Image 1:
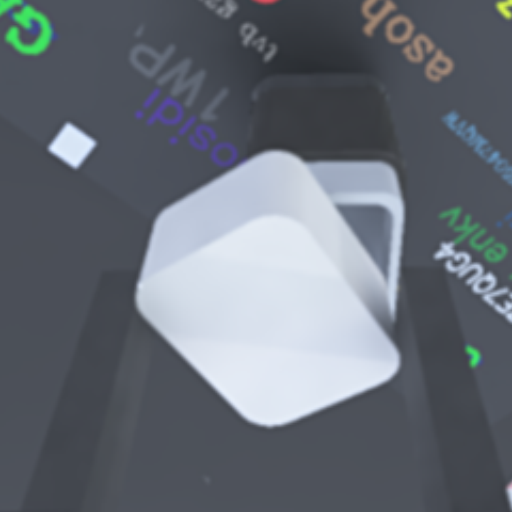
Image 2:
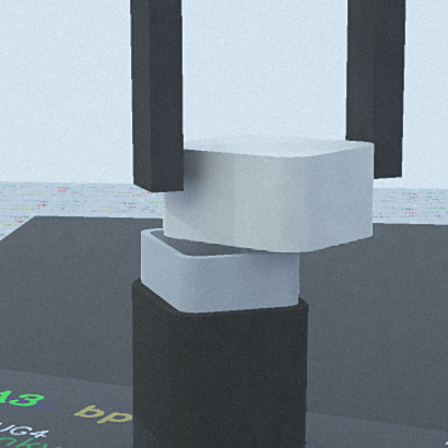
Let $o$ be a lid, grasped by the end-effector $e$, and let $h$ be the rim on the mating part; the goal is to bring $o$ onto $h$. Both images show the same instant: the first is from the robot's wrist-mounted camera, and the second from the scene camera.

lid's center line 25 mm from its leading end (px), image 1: [272, 323]
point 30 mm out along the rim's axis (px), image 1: [331, 351]
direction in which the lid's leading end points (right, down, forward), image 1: [0.02, -0.61, 0.79]
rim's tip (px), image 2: [217, 240]
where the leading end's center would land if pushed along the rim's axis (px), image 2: [266, 241]
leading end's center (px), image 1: [274, 260]
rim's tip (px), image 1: [326, 275]
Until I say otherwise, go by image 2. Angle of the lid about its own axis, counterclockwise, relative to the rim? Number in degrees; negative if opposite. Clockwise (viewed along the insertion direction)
32
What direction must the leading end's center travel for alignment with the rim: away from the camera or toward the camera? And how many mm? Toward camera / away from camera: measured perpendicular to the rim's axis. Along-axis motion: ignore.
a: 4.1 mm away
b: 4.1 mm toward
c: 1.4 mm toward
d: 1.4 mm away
d
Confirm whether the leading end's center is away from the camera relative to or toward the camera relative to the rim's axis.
toward
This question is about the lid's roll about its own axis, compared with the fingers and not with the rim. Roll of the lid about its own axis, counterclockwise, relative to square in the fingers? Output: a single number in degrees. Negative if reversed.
32
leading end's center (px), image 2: [266, 235]
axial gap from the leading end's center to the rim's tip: 2.0 mm
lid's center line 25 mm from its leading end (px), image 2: [266, 155]
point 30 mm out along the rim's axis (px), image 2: [218, 145]
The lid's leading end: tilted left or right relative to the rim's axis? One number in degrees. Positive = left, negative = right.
-1
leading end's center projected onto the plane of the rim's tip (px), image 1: [274, 256]
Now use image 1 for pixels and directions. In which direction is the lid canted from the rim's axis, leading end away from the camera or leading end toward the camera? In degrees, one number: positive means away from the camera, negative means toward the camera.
-1
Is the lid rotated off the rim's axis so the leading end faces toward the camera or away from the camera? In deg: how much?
toward, 1°
